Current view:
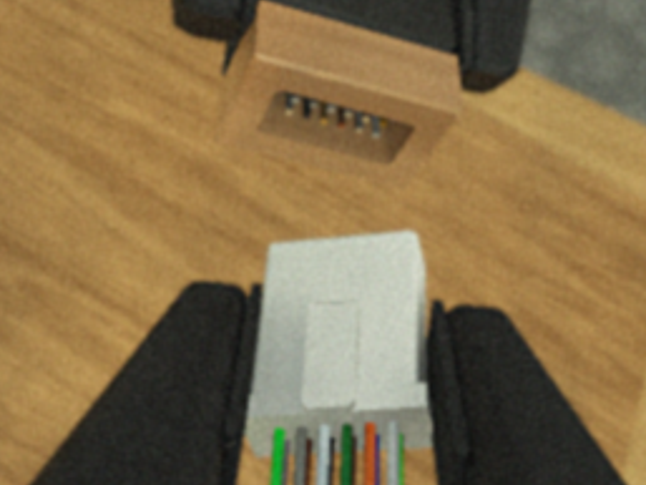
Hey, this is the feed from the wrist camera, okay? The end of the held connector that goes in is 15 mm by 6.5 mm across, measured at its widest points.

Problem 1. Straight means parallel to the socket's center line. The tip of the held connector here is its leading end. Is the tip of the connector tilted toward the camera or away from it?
away

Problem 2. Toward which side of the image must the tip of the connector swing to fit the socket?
Left

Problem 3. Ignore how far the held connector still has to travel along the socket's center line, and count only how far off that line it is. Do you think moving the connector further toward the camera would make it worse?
No

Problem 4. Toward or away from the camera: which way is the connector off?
Away from the camera

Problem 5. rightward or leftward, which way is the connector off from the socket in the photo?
rightward

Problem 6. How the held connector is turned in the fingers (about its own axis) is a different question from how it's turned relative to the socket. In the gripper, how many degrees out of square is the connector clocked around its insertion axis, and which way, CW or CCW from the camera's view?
17° CCW

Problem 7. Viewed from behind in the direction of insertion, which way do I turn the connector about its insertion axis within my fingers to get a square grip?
Clockwise

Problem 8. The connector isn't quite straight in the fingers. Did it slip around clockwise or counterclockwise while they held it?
It slipped around counterclockwise, 17 degrees.

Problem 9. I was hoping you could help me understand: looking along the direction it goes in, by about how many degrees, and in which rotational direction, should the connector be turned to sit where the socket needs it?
33° clockwise

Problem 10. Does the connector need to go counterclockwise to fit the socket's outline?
No

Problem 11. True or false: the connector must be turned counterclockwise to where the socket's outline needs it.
False
